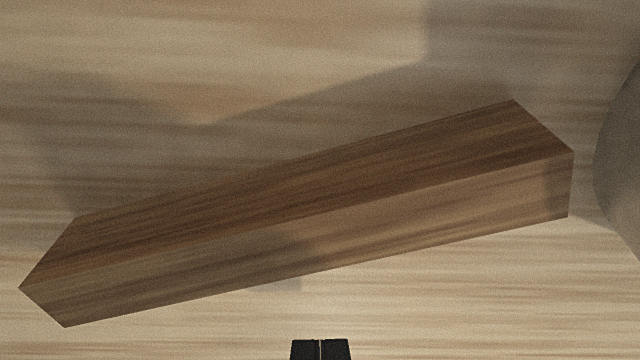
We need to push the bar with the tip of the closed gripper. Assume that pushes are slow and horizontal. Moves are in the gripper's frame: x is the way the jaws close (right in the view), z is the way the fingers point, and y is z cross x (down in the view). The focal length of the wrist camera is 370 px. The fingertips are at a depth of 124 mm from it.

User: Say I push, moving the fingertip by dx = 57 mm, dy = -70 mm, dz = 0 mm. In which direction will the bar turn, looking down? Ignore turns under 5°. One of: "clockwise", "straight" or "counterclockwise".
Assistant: counterclockwise

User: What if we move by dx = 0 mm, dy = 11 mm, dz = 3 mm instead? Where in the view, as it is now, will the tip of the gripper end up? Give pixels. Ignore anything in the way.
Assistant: (320, 358)
